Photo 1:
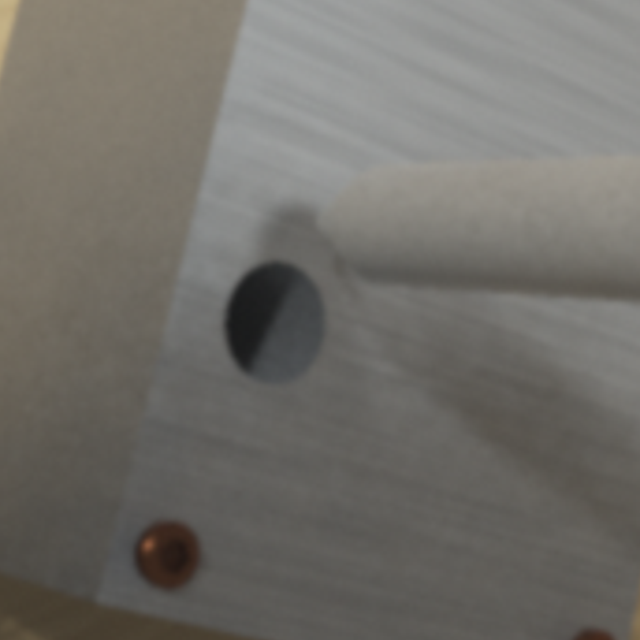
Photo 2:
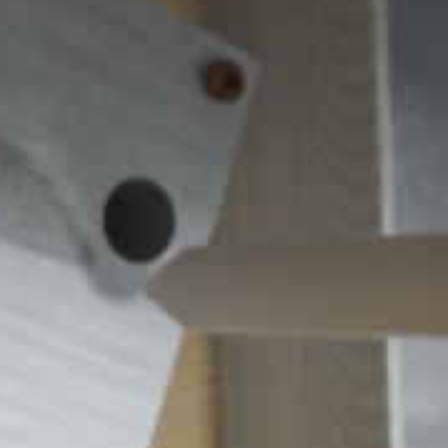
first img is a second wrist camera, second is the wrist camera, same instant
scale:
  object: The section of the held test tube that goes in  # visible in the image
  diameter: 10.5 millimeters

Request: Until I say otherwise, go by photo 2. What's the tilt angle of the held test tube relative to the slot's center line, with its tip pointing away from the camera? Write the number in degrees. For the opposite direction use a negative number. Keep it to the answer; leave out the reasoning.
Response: -4

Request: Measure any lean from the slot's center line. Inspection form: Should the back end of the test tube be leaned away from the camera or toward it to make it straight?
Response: The back end should be leaned 4° toward the camera.

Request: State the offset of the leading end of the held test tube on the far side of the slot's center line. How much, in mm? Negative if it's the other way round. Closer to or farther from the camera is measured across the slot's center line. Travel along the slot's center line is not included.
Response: -2

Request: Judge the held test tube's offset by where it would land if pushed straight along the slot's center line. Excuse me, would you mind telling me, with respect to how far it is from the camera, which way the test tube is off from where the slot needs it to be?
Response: Too near the camera

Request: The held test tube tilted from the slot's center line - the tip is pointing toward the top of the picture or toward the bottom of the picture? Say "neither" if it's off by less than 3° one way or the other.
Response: neither
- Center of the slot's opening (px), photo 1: (275, 323)
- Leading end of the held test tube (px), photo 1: (328, 224)
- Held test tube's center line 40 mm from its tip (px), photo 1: (628, 229)
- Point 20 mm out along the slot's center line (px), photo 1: (413, 331)
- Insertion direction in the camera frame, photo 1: [-0.55, 0.00, 0.84]
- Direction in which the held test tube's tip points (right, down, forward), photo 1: [-0.48, -0.02, 0.88]
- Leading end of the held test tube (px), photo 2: (151, 289)
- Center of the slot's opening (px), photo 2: (139, 220)
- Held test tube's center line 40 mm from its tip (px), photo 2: (384, 286)
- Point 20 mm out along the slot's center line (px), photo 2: (227, 214)
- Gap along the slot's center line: 6 mm
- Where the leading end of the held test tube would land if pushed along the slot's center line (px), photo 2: (126, 288)
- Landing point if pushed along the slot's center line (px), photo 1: (289, 224)

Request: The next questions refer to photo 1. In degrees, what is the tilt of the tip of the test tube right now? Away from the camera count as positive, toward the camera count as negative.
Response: +4°

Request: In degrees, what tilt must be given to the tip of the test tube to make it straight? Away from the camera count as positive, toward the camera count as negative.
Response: -4°

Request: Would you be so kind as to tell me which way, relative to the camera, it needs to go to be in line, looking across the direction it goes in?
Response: Toward the camera

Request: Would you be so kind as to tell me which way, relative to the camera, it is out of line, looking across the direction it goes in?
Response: Away from the camera
